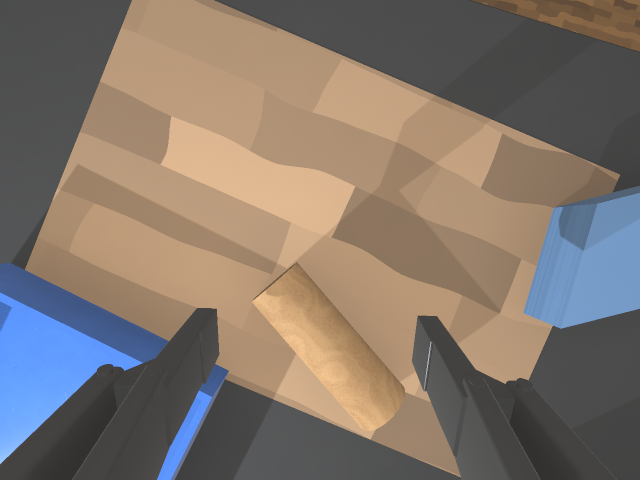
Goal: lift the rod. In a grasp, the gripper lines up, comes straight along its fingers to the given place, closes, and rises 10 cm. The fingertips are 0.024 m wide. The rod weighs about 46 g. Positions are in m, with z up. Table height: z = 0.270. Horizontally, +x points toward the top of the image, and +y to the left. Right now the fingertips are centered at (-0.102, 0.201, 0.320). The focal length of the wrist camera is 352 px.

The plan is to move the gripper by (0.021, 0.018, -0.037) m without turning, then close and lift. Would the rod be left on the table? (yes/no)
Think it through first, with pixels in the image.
Open fingertips: (205, 276) and (365, 282)
Their height above the table: 0.013 m
Way in: clear.
The fingers overlap it by 0.023 m from their tips.
They meet a corner or a slope.
That's too steep for friction to hold.
Answer: yes
